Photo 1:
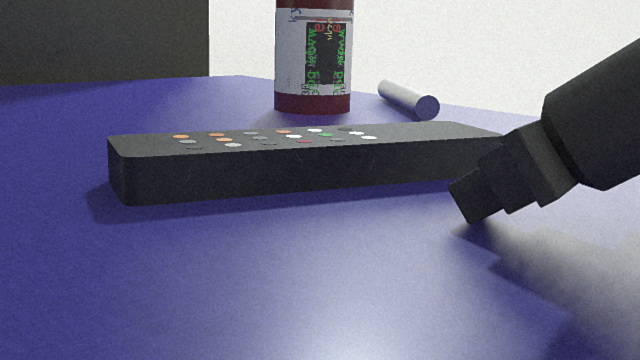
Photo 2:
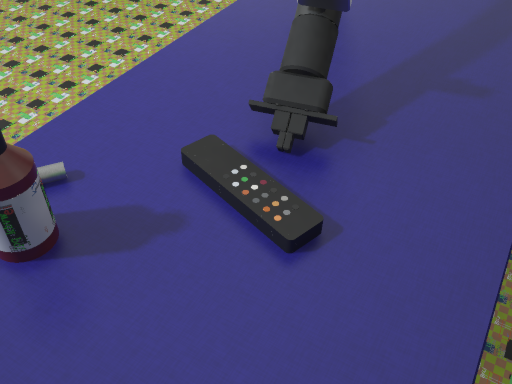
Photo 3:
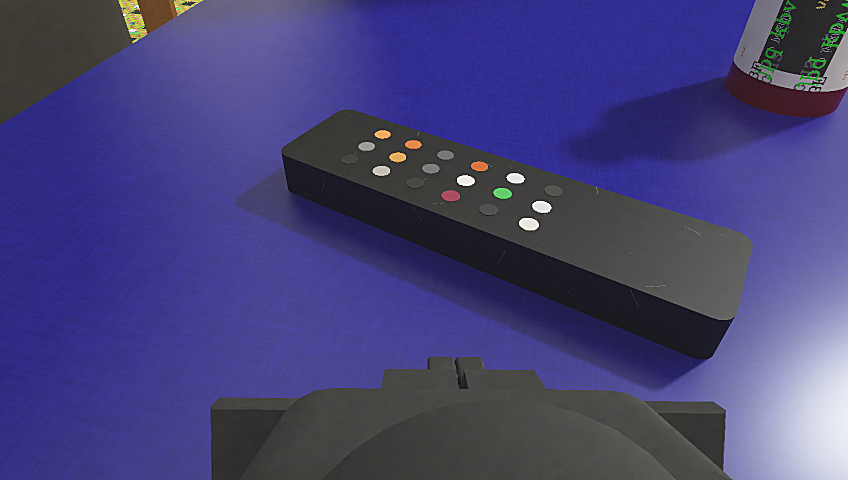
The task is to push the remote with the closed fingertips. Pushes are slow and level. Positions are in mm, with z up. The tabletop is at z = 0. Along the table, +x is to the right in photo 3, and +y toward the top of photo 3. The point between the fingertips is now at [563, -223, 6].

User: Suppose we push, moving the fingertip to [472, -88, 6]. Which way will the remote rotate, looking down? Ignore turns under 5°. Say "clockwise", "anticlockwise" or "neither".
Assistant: neither

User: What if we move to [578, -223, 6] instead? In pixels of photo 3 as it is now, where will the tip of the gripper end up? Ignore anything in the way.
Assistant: [505, 384]

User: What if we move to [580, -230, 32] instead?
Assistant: [527, 345]
